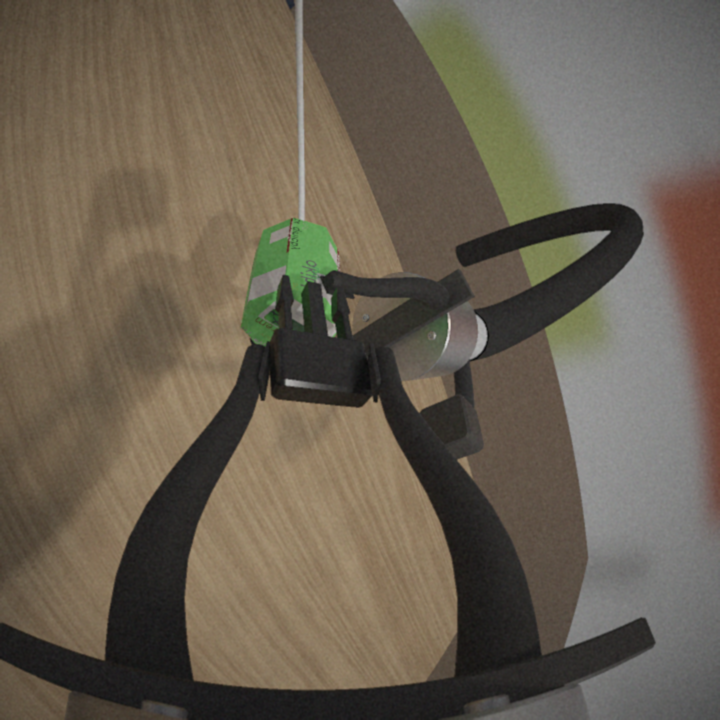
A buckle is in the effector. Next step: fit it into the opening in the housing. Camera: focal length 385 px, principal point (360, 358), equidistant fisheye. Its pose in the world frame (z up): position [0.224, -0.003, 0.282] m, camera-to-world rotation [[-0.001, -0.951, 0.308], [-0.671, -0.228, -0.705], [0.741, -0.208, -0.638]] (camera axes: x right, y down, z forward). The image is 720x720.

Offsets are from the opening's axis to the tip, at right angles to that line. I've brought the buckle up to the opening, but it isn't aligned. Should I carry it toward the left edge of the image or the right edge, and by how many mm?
The left edge, 5 mm
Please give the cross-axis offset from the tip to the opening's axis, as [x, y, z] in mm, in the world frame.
[-7.7, -9.9, -20.5]
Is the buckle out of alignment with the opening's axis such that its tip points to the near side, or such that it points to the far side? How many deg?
0 degrees
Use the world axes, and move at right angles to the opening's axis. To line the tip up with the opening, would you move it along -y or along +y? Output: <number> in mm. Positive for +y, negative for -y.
-10
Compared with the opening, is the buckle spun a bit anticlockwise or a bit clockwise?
anticlockwise
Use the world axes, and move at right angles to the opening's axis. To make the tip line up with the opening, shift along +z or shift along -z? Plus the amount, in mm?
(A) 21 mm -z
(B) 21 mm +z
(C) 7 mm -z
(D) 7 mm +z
A
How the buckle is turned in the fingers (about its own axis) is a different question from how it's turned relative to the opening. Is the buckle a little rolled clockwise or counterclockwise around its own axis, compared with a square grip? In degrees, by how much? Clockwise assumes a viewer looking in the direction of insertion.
clockwise, 21 degrees
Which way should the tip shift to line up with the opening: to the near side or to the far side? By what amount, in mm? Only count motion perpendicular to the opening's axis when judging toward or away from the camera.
far side, 24 mm
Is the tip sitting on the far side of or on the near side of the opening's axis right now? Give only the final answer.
near side
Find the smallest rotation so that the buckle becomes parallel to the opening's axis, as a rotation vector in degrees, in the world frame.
[-2, -3, -4]
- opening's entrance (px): (294, 328)
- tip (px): (310, 287)
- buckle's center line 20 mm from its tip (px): (316, 333)
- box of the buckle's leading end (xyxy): [277, 274, 343, 300]
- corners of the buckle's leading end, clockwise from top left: (282, 274), (343, 288), (336, 300), (277, 287)
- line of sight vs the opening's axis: 49 degrees
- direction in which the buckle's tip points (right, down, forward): [-0.16, -0.80, 0.58]
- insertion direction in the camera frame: [-0.06, -0.80, 0.60]
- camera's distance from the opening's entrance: 14.7 cm
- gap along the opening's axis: 3 mm
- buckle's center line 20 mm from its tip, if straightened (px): (309, 333)
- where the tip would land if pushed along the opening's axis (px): (310, 282)
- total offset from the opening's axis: 24 mm
